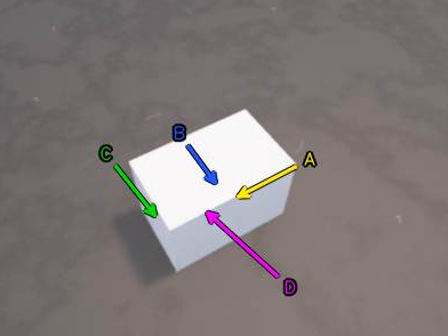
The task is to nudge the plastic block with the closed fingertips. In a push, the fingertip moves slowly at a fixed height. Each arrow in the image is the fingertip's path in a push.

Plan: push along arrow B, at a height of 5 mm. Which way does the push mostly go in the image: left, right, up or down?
down

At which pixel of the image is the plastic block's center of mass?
(211, 189)

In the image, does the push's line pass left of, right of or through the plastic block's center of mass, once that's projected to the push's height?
Right of it

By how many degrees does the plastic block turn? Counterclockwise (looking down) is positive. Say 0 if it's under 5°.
-24
